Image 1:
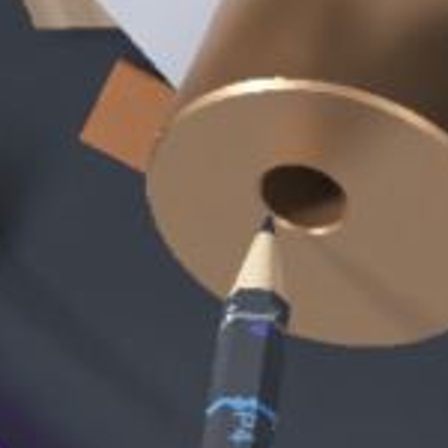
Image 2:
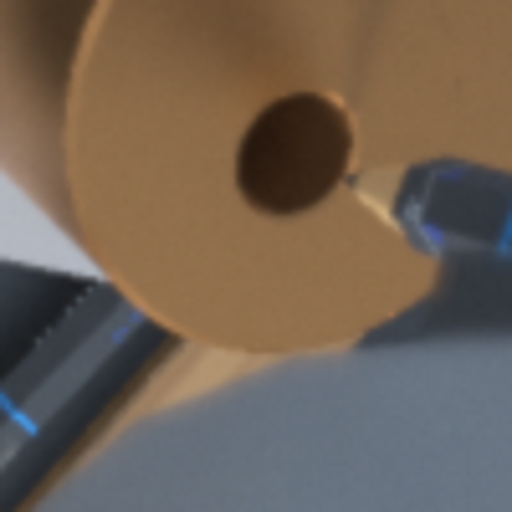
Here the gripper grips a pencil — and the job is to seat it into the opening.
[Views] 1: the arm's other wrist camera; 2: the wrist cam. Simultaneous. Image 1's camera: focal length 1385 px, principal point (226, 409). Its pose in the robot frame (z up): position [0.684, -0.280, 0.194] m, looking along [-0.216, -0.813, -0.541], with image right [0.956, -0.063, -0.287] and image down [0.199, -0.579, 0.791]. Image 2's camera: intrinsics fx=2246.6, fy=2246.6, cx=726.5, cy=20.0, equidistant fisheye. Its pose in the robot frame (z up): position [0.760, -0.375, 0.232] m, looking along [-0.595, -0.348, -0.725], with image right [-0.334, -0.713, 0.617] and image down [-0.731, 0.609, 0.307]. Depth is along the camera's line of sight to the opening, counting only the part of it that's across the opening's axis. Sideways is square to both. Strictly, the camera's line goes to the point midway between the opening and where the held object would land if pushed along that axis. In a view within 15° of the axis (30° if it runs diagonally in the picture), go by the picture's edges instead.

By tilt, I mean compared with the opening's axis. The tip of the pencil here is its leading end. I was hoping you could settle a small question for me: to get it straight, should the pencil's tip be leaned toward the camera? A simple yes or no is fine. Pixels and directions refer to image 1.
No
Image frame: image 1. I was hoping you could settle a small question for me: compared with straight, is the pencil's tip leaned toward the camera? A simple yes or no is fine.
Yes
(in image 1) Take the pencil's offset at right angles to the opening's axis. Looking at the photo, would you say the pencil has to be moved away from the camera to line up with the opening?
No
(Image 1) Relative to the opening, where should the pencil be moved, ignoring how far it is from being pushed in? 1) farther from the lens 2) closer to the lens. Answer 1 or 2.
2
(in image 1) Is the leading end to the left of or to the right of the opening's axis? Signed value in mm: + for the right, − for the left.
-3.2
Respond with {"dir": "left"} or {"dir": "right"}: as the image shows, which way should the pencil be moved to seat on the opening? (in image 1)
{"dir": "right"}
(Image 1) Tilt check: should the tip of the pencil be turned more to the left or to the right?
right
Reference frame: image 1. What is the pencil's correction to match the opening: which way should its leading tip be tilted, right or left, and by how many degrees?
Right, 11 degrees
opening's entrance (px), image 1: (302, 200)
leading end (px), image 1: (269, 217)
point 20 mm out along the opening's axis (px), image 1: (259, 318)
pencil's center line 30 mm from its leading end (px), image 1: (240, 426)
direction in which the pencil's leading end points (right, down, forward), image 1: [0.13, -0.89, 0.43]
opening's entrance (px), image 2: (298, 156)
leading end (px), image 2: (347, 179)
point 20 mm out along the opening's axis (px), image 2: (417, 245)
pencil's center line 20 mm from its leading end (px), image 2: (481, 217)
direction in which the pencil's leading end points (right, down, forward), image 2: [-0.66, -0.10, 0.74]
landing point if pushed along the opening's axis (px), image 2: (337, 171)
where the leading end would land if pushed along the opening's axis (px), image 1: (273, 207)
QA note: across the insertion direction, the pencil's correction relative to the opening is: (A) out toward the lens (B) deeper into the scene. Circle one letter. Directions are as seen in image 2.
A
